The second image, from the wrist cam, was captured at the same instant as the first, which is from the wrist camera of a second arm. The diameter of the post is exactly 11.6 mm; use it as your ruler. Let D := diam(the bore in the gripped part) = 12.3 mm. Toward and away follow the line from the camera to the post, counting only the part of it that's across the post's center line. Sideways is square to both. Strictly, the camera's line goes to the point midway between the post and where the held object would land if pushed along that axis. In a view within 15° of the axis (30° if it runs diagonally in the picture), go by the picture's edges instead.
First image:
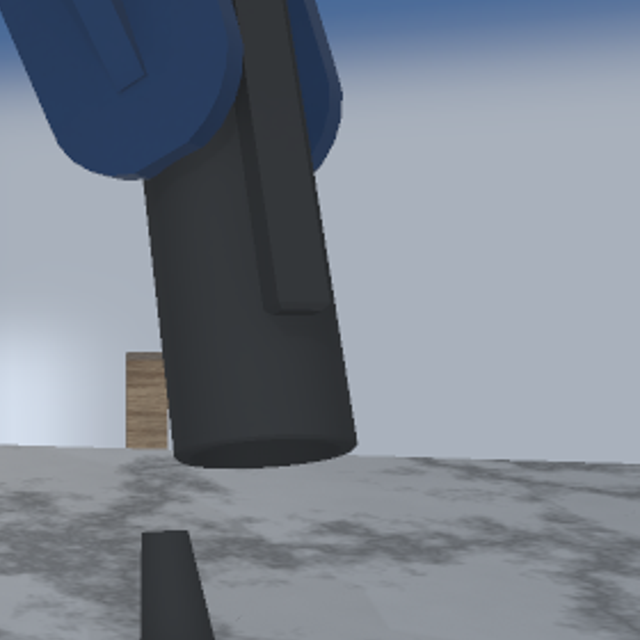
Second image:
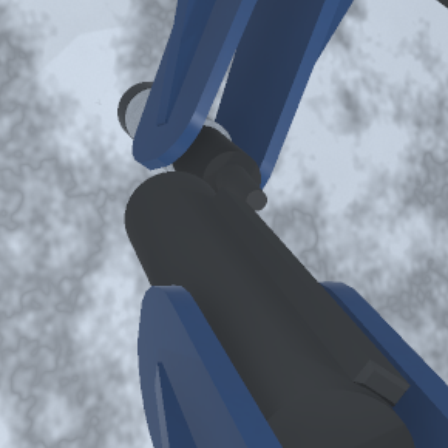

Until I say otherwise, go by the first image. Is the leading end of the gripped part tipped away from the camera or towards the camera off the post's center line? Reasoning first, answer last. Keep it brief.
Leading end at [263, 454]
30 mm back along its center line: [221, 143]
If it were straight, that would be at [220, 134]
The difference has a component of 8.8 px away from the camera
At about 3.54 px/mm, that's 8.8 / 3.54 = 2.5 mm
Its rear end leans asin(2.5 / 30) = 5° that way, so its leading end points towards the camera
Final answer: Towards
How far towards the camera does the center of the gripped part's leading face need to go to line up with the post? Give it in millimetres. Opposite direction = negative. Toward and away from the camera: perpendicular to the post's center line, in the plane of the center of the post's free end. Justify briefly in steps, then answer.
The first image: leading end at [263, 454], post at [164, 531]
The second image: leading end at [172, 217], post at [256, 200]
Let g be the gap along the axis, d the offset away from the first image's camera, and s the offset to the right in the first image
s ≈ 8.3 mm
In the first image it looks 6.2 mm out along the axis: 1.0 g - 0.04 d = 6.2
In the second image it looks 10.0 mm across the axis (down is positive): 0.93 d - 0.36 s = 10.0
Solving: g = 6.8 mm, d = 14.0 mm
Final answer: 14.0
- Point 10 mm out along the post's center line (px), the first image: [150, 405]
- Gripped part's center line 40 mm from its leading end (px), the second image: [276, 382]
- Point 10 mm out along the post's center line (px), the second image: [286, 224]
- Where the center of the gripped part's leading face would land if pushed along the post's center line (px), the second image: [158, 201]
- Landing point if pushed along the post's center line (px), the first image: [274, 532]
